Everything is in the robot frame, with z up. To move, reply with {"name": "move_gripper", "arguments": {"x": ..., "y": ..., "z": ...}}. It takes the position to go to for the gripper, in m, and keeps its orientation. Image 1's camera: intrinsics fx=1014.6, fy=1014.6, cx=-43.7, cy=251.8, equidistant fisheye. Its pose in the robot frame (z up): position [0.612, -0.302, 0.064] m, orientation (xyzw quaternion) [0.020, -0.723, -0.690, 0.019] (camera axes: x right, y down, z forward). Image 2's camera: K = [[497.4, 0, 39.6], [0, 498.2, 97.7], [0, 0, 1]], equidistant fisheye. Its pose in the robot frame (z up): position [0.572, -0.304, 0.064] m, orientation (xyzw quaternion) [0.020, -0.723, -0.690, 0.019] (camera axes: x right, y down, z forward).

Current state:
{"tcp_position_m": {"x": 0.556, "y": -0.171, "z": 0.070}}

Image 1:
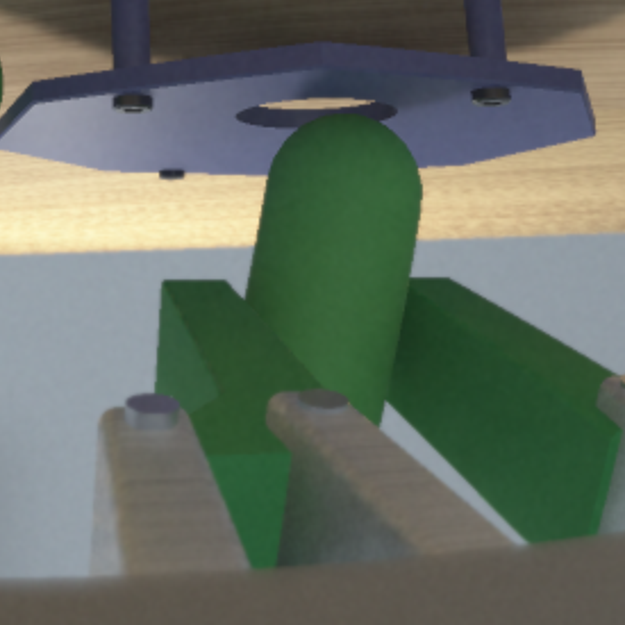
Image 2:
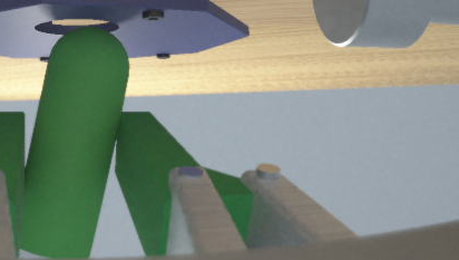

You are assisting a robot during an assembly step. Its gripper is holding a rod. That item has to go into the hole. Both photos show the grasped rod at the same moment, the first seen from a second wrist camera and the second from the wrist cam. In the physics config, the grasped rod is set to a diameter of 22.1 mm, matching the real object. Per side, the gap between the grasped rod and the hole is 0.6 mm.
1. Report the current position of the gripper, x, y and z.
{"x": 0.556, "y": -0.171, "z": 0.070}
